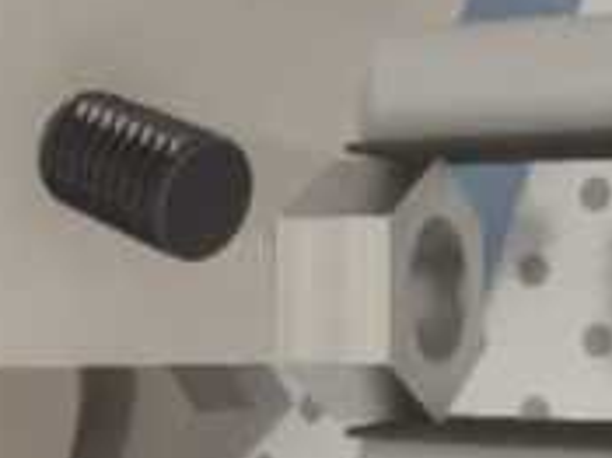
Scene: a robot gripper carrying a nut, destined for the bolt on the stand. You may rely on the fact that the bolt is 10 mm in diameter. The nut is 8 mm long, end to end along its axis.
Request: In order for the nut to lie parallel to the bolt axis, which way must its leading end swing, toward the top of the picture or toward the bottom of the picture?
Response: up
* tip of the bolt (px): (208, 201)
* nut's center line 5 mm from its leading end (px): (393, 290)
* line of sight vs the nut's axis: 61°
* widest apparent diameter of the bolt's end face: 130 px
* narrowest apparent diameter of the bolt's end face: 87 px
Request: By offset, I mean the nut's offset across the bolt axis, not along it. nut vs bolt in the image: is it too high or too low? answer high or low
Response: low
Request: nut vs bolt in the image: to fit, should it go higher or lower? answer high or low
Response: high
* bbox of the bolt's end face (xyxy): [159, 138, 255, 263]
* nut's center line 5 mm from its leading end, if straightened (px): (383, 314)
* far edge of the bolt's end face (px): (247, 219)
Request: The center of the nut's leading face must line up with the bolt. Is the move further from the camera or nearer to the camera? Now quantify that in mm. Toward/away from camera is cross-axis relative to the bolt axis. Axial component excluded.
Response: 3.9 mm nearer
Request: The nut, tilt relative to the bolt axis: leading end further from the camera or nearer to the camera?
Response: nearer
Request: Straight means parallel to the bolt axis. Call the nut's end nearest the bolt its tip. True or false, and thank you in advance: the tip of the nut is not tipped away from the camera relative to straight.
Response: True
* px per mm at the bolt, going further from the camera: 9.2
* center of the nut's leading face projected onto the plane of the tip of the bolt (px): (228, 243)
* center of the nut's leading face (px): (330, 290)
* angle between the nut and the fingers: 0°
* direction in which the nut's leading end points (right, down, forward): [-0.93, 0.00, 0.37]
